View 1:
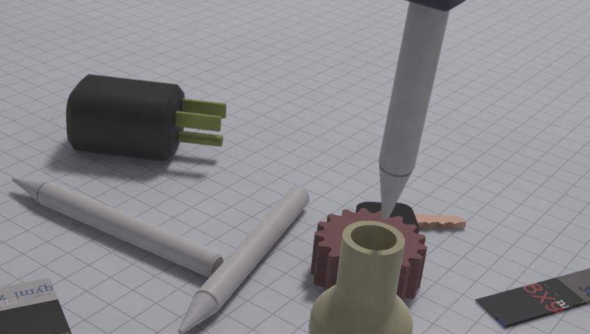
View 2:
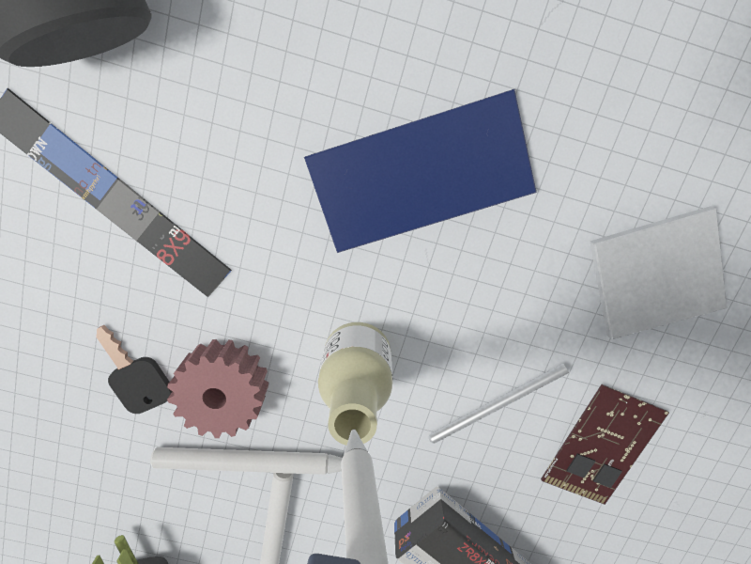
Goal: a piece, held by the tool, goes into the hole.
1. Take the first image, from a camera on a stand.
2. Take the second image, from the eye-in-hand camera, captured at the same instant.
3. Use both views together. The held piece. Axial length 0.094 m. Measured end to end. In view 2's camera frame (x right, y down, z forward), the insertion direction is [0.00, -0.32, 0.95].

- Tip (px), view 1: (385, 217)
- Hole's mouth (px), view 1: (373, 237)
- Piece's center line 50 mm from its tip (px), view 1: (421, 42)
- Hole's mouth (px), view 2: (352, 425)
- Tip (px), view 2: (353, 431)
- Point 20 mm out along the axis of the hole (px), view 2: (349, 464)
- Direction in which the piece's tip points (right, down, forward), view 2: [-0.09, -0.26, 0.96]
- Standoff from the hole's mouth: 7.2 mm
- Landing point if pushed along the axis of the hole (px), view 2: (354, 419)
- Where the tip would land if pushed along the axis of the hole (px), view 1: (381, 241)
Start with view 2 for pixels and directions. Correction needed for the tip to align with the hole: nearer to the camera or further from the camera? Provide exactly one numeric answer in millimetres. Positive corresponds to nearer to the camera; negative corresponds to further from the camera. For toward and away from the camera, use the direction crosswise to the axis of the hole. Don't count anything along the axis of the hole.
-2.4
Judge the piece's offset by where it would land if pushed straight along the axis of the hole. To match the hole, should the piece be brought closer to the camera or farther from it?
Farther
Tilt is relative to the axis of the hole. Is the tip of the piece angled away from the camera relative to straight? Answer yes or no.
yes
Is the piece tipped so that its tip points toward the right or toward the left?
Its tip points toward the left.
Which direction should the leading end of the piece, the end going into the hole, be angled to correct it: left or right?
right
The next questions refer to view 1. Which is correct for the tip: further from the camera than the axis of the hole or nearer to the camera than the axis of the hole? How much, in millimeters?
Nearer, 1.1 mm
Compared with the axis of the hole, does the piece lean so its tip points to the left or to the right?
Left
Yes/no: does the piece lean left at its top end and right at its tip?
no
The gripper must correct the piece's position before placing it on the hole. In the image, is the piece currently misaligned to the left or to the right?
To the right
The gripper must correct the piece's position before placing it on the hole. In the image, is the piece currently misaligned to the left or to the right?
To the right
